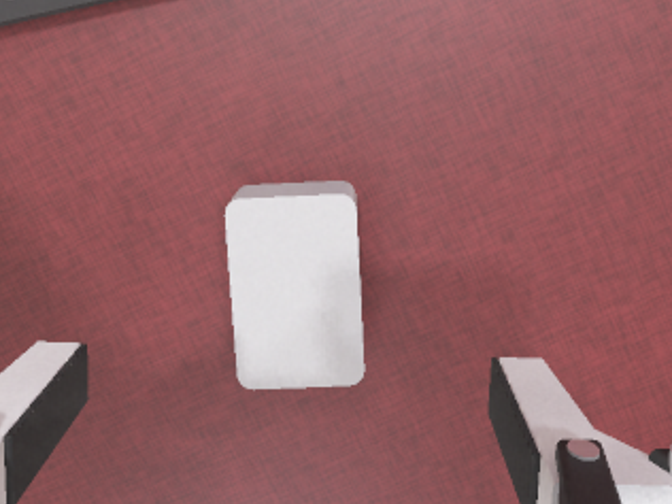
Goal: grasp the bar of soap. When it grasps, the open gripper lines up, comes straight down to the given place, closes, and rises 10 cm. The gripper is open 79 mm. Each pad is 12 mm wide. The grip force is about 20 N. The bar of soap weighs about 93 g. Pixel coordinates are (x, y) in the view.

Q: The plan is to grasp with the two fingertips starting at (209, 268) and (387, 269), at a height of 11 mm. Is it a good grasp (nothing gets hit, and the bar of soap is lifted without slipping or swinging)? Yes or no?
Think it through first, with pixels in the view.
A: Way in: clear.
The fingers overlap it by 14 mm from their tips.
Width at the pads: 55 mm
Once gripped, the pads press on it head-on.
Weight: about 93 g
Center of mass: (297, 283), 6 mm horizontally from the middle of where it's gripped
The pads can hold that.
Answer: Yes
